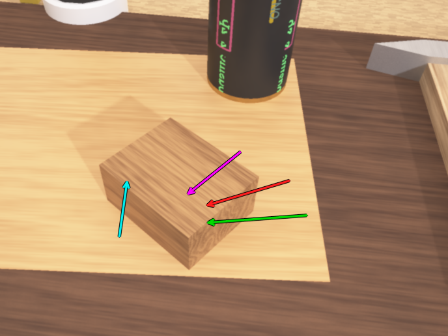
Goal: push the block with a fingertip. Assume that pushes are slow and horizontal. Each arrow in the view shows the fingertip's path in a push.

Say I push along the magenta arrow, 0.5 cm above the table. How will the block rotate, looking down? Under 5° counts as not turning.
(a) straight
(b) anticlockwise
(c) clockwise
a

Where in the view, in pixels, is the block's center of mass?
(179, 188)

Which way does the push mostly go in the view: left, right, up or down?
left
